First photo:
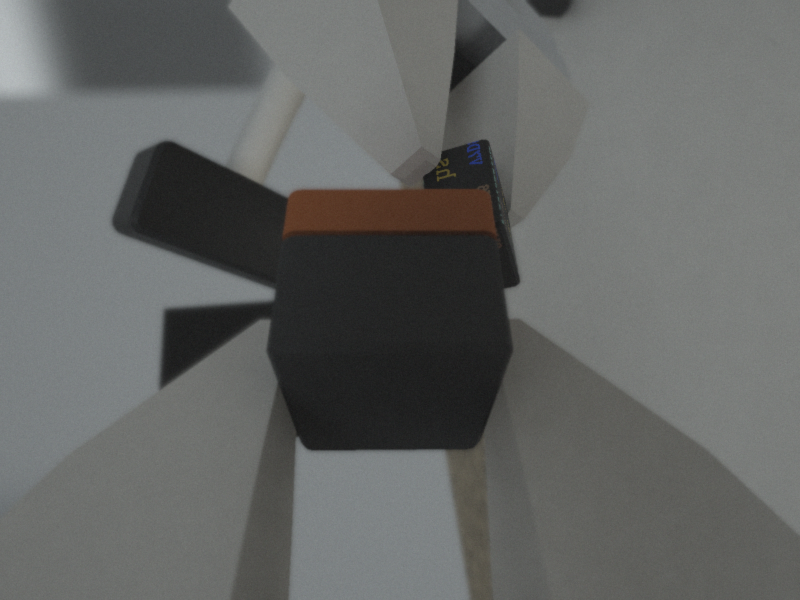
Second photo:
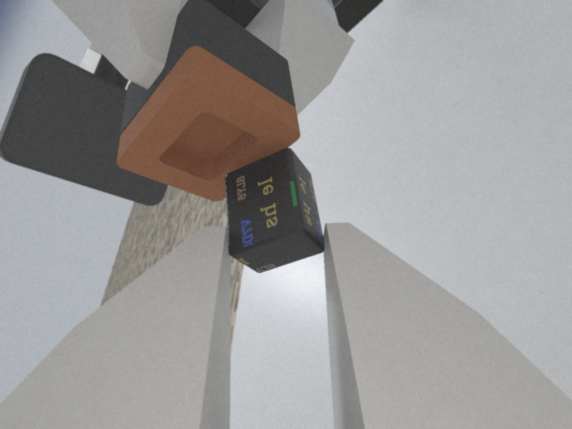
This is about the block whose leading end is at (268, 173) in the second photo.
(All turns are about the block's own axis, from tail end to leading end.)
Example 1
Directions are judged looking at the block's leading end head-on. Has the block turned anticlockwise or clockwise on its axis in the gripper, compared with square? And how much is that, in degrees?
Clockwise, 27.2°
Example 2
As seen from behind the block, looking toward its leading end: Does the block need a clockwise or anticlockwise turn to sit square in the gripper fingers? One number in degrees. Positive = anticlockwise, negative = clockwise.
-27.2
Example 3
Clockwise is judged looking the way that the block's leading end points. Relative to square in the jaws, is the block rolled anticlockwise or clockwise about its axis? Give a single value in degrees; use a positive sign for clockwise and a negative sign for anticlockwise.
-27.2
